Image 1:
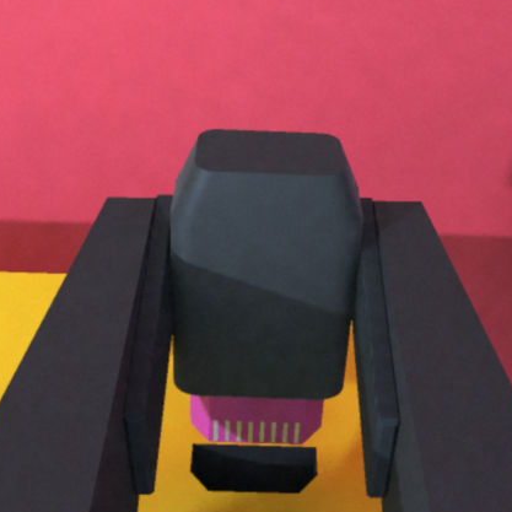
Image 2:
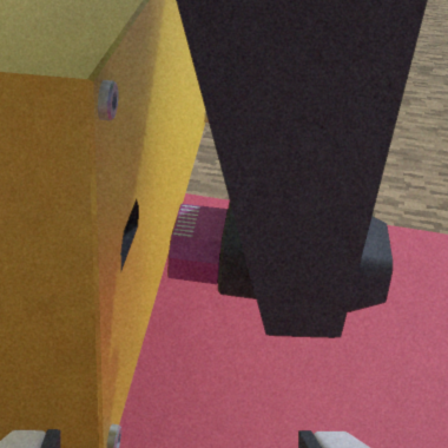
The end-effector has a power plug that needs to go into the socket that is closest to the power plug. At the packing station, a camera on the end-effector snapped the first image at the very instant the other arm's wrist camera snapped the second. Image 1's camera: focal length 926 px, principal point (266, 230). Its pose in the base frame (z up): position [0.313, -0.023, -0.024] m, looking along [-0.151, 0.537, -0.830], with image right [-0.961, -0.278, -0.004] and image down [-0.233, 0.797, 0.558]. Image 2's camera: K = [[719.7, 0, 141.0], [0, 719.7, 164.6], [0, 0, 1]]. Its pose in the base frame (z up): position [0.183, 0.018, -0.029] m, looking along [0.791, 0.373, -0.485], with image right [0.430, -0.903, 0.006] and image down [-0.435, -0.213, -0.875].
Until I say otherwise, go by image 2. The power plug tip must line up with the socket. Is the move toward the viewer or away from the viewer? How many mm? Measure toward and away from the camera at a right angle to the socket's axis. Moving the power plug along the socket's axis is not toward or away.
0 mm
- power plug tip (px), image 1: (256, 421)
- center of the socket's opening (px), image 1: (254, 468)
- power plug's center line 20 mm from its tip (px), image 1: (262, 298)
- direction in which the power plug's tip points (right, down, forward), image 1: [-0.04, 0.83, 0.56]
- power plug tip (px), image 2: (175, 235)
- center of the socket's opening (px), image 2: (130, 231)
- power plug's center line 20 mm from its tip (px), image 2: (279, 248)
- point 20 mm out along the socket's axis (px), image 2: (232, 243)
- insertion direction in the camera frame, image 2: [-0.98, -0.10, 0.17]
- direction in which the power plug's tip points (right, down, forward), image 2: [-0.98, -0.10, 0.17]
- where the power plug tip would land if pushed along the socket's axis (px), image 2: (130, 230)
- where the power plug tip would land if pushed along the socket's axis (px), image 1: (254, 469)
